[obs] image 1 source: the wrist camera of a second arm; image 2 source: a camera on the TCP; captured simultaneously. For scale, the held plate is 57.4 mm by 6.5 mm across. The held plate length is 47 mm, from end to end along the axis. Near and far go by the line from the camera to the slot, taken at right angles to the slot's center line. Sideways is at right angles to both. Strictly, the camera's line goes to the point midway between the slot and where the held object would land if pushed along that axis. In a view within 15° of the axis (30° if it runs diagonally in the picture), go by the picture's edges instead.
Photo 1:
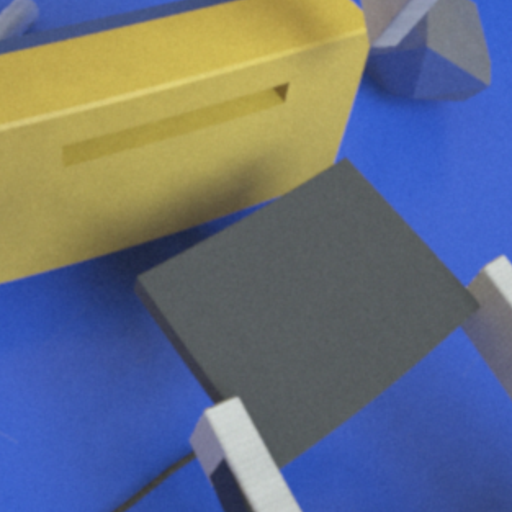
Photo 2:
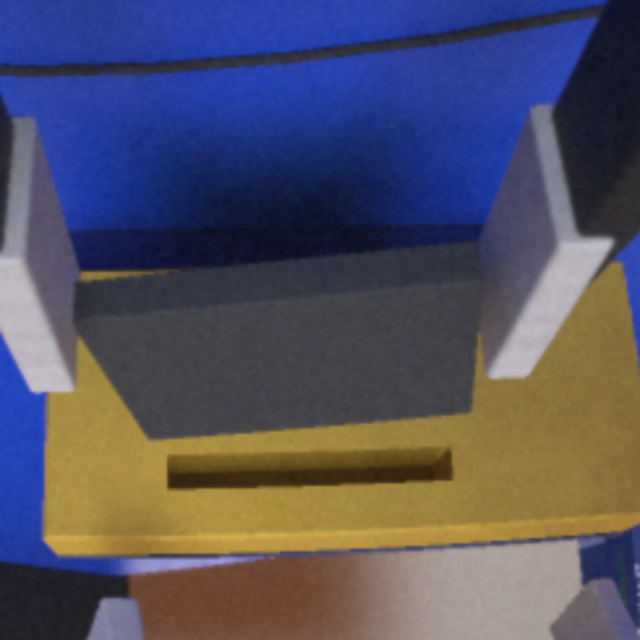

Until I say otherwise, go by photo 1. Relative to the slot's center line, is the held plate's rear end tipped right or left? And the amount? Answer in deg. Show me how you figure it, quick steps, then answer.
Leading end at (247, 221)
30 mm back along its center line: (334, 327)
If it were straight, that would be at (318, 331)
The difference has a component of 16.4 px right
At about 5.12 px/mm, that's 16.4 / 5.12 = 3.2 mm
Its rear end leans asin(3.2 / 30) = 6° that way, so its leading end points left
=> 6° right

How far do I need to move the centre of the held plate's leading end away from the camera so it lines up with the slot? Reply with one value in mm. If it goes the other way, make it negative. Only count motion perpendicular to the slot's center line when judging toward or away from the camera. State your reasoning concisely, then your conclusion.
Photo 1: leading end at (247, 221), slot at (181, 124)
Photo 2: leading end at (307, 411), slot at (311, 468)
Let g be the gap along the axis, d the offset away from photo 1's camera, and s the offset to the right in photo 1
s ≈ 0.8 mm
In photo 1 it looks 25.5 mm out along the axis: 0.79 g + 0.61 d = 25.5
In photo 2 it looks -4.7 mm across the axis (right is positive): -0.79 d - 0.62 s = -4.7
Solving: g = 28.2 mm, d = 5.3 mm
=> -5.3

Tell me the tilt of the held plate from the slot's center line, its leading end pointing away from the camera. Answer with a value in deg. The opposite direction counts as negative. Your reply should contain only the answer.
-12

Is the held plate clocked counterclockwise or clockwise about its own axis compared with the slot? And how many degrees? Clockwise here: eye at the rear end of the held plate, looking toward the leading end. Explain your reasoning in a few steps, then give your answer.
Across its leading end, its midline runs from (134, 283) to (341, 164)
Matched to the slot, that would run from (134, 283) to (341, 164)
So it's rolled about 0°
=> 0°

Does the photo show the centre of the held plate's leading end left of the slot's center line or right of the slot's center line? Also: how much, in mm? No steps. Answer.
0.8 mm right

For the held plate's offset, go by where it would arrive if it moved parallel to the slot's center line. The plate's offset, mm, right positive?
0.8 mm

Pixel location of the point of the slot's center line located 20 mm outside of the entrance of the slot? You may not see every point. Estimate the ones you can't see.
(220, 185)

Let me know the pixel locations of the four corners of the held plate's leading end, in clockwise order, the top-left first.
(136, 276), (345, 156), (337, 172), (133, 289)

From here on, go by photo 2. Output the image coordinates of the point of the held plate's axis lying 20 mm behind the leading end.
(294, 364)

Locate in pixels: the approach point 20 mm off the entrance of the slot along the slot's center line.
(321, 445)

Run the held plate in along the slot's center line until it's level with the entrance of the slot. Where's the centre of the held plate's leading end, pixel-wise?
(295, 447)

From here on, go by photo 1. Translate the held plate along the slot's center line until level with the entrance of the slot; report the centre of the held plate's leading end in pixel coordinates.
(191, 133)

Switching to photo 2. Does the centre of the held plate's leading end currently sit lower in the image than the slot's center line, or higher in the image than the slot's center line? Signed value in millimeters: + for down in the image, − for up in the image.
-4.4

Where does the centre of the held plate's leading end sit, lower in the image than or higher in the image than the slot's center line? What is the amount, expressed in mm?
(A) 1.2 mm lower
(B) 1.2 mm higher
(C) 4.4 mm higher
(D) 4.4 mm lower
C
